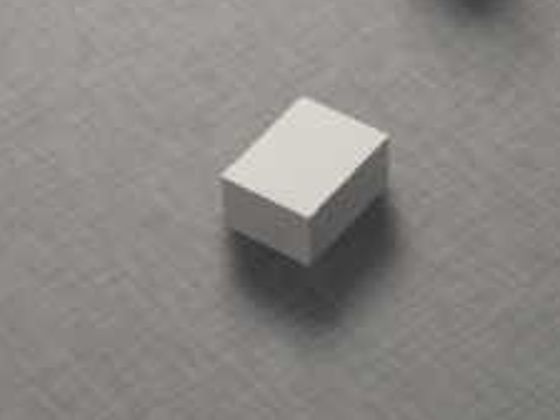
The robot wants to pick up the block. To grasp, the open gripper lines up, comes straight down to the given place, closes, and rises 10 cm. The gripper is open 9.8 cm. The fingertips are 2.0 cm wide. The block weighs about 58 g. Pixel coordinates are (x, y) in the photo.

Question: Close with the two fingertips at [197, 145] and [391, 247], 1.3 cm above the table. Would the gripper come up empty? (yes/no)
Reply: no
